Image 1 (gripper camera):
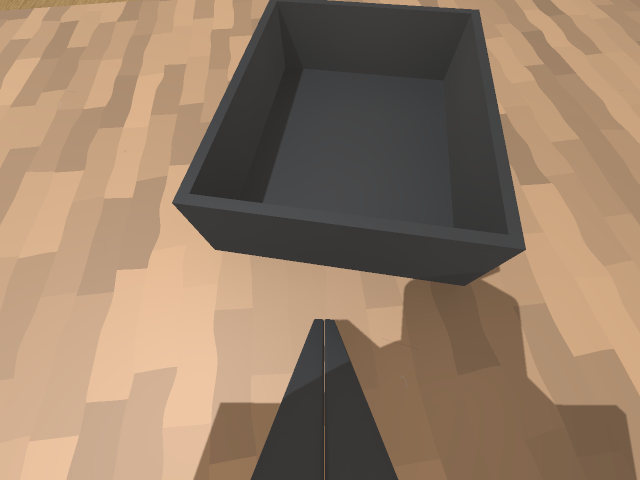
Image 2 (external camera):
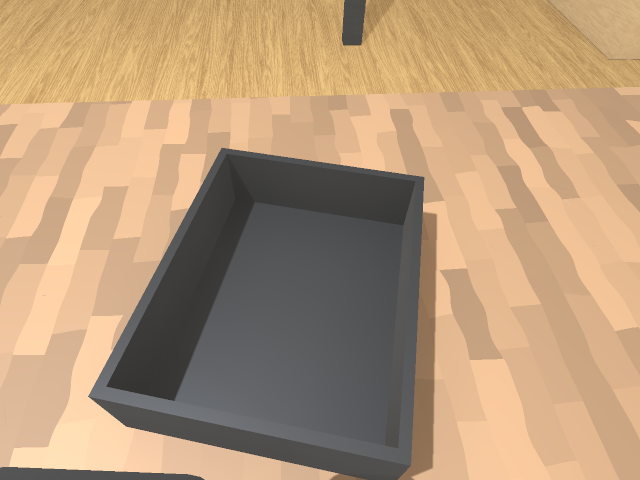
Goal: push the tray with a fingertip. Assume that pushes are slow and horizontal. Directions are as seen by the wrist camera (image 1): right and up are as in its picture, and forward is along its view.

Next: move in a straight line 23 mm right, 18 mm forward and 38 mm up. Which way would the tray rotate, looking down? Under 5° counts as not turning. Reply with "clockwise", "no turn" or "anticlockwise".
anticlockwise
